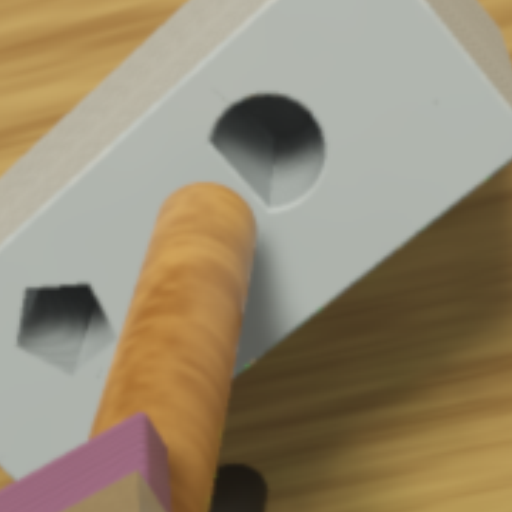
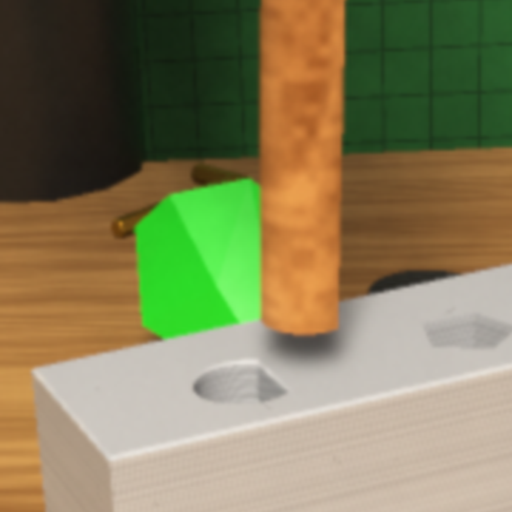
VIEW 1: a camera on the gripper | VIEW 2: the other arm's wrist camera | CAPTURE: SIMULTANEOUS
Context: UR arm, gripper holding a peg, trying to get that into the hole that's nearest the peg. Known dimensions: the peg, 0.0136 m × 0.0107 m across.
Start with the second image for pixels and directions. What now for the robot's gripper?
Tilt the peg's tail end 2° to the left, pivoting on its tip. Roll it 12° anticlockwise, as seen from its tail end. Move the peg 9.7 mm to the left and 4.9 mm nearer to the camera. Then guide it straight in.
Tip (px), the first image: [205, 231]
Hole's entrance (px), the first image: [267, 153]
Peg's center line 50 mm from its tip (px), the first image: [159, 422]
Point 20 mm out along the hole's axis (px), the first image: [261, 207]
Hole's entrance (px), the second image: [243, 381]
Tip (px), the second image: [304, 317]
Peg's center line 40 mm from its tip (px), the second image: [308, 58]
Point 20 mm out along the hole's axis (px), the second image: [237, 259]
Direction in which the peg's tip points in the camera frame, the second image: [0.05, 0.90, 0.44]
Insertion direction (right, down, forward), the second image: [0.10, 0.88, 0.46]
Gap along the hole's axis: 8.0 mm
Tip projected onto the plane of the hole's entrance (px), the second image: [306, 365]
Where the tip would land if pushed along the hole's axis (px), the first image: [210, 209]
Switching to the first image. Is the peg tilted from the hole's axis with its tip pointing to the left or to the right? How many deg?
Right, 1°
